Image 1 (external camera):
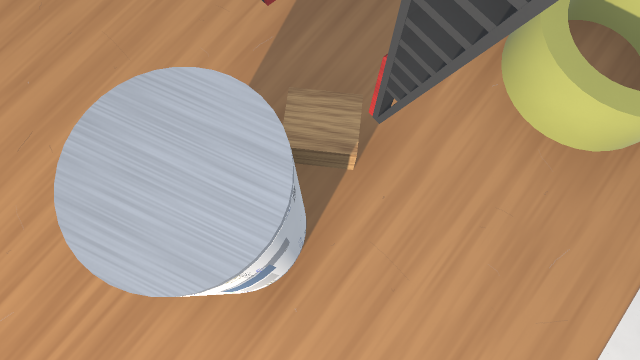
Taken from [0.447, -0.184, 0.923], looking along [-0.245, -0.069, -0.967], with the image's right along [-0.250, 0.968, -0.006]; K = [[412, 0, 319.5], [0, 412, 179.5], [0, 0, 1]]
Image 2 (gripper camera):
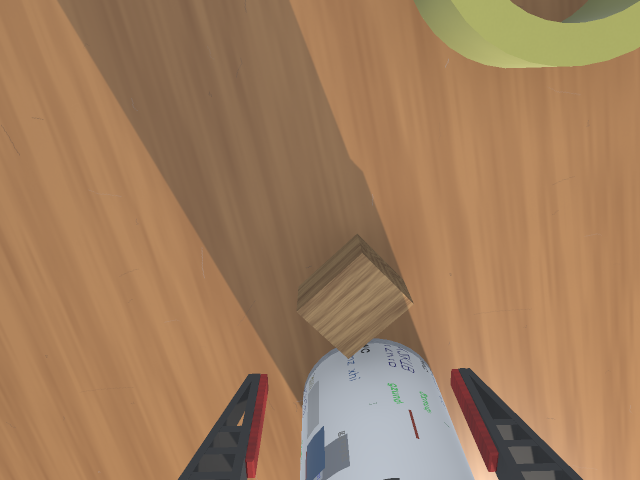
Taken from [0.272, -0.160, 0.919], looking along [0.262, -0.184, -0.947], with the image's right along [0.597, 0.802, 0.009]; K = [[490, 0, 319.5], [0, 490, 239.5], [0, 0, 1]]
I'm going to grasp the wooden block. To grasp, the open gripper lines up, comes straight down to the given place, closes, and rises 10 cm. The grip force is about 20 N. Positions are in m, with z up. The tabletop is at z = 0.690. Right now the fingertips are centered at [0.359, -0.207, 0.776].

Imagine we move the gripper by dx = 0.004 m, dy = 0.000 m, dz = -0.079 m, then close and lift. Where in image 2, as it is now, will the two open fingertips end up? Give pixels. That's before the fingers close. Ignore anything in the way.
[288, 291] and [413, 288]

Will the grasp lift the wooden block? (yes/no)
yes

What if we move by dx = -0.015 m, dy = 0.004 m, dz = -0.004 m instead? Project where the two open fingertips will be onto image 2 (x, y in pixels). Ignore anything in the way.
[252, 337] and [435, 332]

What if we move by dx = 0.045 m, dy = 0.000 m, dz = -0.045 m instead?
[339, 389] and [476, 386]

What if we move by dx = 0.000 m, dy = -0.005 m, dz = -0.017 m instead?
[261, 361] and [427, 356]

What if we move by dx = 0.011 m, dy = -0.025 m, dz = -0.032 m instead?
[245, 384] and [394, 380]

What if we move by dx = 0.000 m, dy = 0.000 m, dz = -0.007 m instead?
[269, 369] and [445, 365]

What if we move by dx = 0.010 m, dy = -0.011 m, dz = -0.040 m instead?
[270, 354] and [416, 350]

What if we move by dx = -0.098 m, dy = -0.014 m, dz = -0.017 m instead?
[50, 166] and [240, 161]
